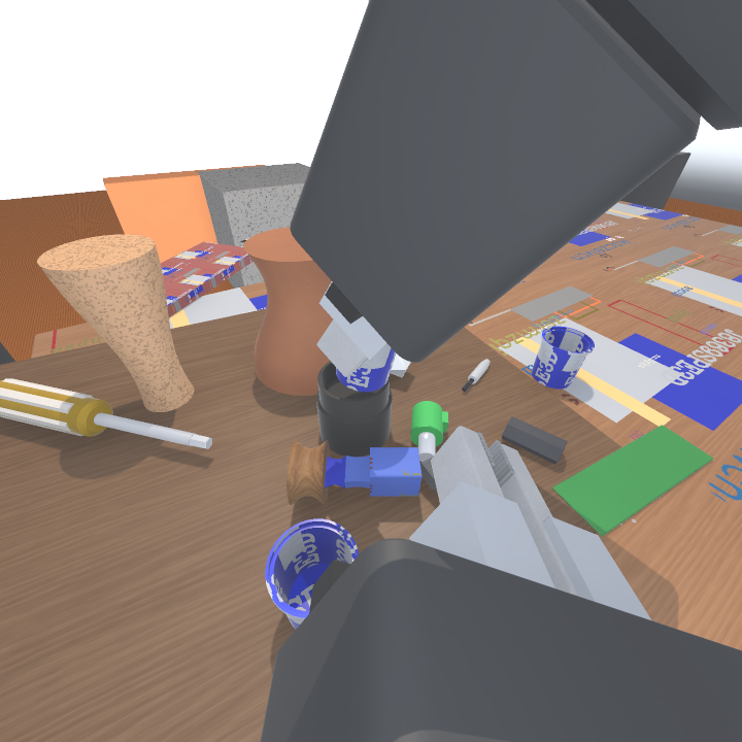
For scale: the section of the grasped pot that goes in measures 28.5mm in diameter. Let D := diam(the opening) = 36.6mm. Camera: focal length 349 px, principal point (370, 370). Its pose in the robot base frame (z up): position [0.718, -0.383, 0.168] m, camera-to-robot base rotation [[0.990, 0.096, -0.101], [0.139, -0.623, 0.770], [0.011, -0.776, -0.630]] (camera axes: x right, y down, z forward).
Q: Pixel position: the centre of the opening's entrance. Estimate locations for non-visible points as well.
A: (353, 376)

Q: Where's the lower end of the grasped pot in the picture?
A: (362, 372)

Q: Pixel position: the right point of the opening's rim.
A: (386, 375)

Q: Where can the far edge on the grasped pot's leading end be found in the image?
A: (362, 354)

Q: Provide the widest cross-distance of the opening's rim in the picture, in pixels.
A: 66 px

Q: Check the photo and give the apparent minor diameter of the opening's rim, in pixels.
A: 42 px

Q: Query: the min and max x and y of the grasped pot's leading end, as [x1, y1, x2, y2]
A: [335, 354, 388, 391]

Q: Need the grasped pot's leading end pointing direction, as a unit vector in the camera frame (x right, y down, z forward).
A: [-0.15, 0.71, 0.68]

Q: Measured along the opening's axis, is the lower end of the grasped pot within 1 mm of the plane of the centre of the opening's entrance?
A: No

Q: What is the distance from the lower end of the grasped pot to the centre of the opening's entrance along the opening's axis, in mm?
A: 6.5 mm

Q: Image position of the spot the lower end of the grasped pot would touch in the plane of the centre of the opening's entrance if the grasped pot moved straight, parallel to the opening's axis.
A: (362, 381)

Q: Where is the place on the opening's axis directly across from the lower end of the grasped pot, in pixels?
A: (353, 367)

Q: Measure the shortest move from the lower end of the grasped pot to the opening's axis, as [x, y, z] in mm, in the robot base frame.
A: [-5.4, 3.4, 0.0]

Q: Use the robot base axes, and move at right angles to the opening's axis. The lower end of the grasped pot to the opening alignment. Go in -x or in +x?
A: -x

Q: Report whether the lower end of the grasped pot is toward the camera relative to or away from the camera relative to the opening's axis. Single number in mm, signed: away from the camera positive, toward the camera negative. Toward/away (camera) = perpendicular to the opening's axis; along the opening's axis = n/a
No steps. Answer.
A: -4.3

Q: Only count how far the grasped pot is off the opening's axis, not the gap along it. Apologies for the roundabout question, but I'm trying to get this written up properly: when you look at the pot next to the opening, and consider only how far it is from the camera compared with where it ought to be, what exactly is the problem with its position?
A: It's too close to the camera

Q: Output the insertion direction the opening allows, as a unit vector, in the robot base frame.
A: [0.00, 0.00, -1.00]

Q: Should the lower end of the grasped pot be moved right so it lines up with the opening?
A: No

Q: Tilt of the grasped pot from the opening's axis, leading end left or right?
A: Left
